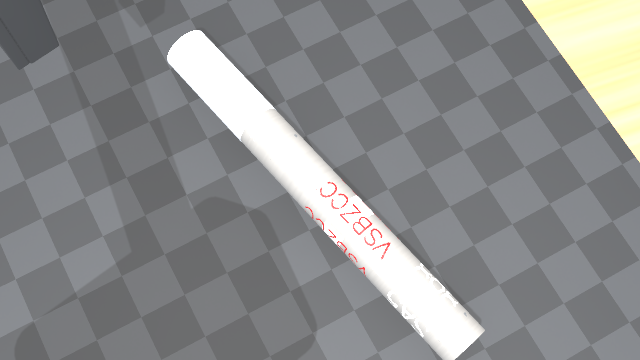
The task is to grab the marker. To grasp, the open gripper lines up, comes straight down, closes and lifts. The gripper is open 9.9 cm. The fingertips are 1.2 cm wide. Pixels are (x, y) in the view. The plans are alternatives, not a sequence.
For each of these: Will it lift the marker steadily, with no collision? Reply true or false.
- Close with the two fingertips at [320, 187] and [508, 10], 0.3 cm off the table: false
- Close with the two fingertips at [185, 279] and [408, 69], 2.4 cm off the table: false
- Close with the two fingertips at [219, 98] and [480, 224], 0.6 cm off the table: false
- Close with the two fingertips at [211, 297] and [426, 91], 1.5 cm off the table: false
